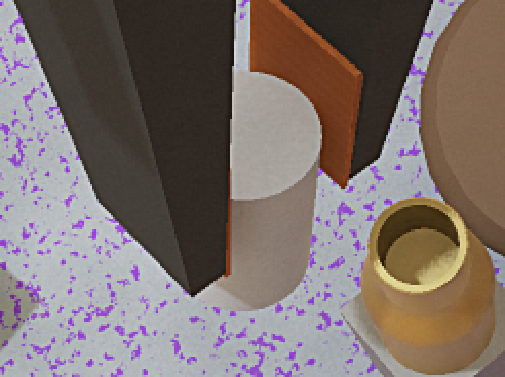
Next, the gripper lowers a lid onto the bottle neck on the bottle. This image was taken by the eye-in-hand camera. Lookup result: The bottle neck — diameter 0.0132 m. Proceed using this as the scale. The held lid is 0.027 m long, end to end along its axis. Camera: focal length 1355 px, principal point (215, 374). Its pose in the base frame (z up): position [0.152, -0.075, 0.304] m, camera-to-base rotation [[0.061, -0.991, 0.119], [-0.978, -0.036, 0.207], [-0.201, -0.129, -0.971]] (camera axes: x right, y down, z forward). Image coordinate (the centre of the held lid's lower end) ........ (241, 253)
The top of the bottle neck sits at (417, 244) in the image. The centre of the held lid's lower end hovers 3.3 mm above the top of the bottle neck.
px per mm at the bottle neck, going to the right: 7.7
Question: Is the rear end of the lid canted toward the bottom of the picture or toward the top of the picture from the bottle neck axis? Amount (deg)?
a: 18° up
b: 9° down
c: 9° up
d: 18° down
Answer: a
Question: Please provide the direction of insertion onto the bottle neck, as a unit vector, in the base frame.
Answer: [0.00, 0.00, -1.00]
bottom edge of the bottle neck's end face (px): (418, 293)
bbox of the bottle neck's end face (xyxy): [367, 196, 468, 293]
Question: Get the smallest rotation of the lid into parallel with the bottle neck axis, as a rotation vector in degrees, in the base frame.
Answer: [-10, -19, 0]
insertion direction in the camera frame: [0.20, 0.13, 0.97]
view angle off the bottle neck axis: 13°
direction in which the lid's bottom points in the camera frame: [0.01, 0.44, 0.90]
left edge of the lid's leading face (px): (173, 249)
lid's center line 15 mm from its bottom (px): (242, 189)
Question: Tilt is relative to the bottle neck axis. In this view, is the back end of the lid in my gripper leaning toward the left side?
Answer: No
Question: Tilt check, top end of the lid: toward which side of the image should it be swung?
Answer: Left
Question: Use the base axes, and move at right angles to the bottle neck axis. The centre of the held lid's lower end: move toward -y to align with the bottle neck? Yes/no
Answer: yes
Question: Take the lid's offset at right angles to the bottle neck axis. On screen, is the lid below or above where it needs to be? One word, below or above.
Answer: below
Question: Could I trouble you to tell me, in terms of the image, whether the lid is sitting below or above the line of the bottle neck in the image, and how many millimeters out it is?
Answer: Below, 0.8 mm
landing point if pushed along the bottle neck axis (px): (245, 258)
